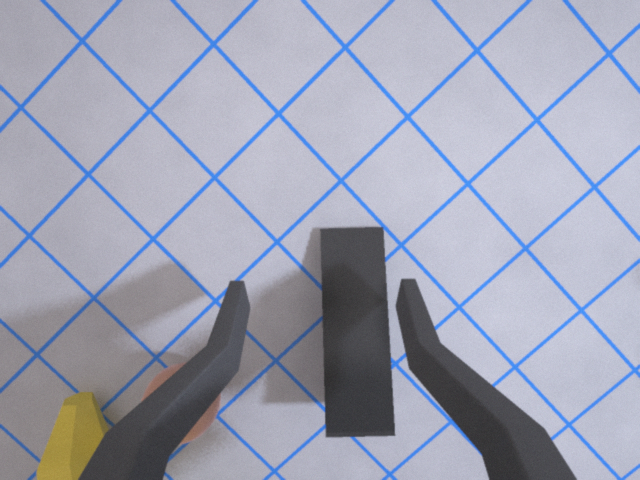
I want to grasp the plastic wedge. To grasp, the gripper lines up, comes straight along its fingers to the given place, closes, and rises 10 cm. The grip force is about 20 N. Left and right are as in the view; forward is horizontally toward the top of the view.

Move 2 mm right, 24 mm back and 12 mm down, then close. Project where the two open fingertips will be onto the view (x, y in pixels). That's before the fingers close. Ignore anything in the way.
[259, 343] and [394, 341]

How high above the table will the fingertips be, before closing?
11 mm

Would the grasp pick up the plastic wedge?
Yes

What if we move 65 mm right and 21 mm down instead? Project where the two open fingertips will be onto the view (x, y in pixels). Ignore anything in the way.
[404, 282] and [534, 281]

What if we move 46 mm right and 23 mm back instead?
[367, 354] and [515, 352]
